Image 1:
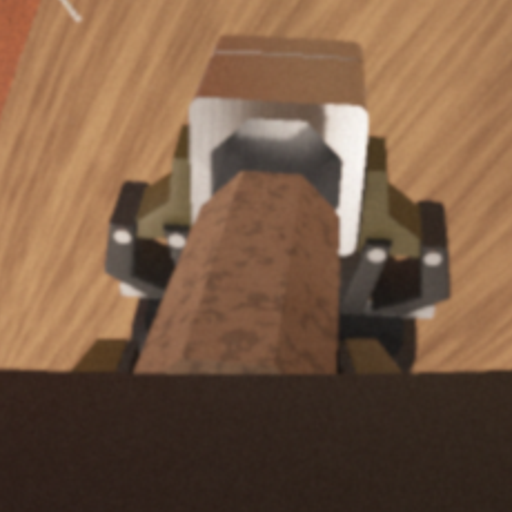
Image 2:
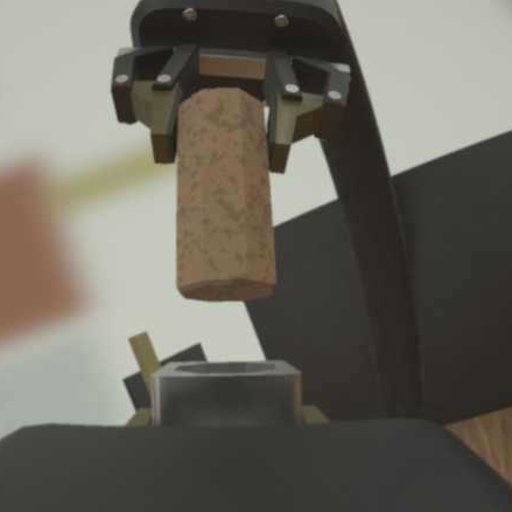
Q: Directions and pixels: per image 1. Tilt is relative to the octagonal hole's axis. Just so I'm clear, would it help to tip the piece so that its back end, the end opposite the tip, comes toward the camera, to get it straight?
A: No
